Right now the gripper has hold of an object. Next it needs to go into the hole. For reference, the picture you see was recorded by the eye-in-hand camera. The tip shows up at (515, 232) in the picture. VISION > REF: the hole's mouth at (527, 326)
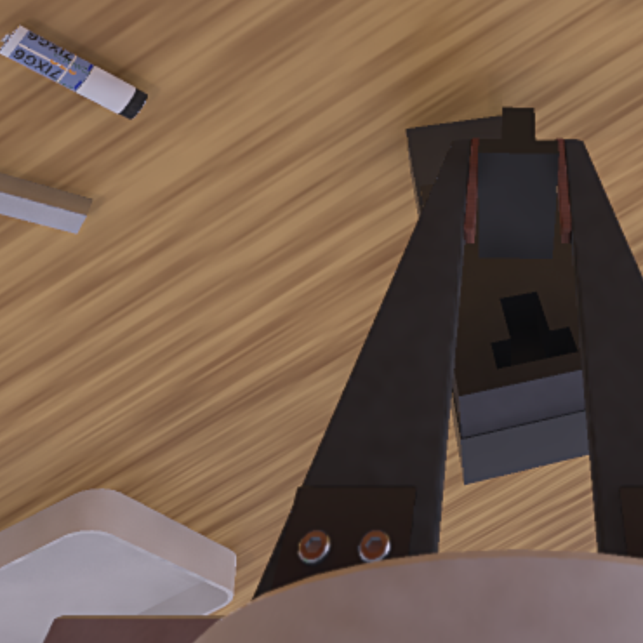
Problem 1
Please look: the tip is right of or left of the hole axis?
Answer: left
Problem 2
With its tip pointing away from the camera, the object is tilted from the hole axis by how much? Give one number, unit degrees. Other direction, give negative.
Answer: -1
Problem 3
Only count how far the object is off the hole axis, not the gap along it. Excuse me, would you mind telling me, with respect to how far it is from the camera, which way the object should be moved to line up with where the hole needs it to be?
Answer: Nearer the camera
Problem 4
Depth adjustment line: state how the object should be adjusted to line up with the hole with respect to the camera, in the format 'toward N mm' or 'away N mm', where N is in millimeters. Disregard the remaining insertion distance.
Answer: toward 13.3 mm
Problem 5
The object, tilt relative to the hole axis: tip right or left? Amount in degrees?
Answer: left, 1°
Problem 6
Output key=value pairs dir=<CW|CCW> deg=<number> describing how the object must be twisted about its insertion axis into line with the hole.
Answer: dir=CCW deg=14
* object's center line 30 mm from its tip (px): (518, 140)
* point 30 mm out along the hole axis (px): (528, 244)
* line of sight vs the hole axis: 38°
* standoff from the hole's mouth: 20.6 mm
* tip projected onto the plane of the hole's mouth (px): (516, 285)
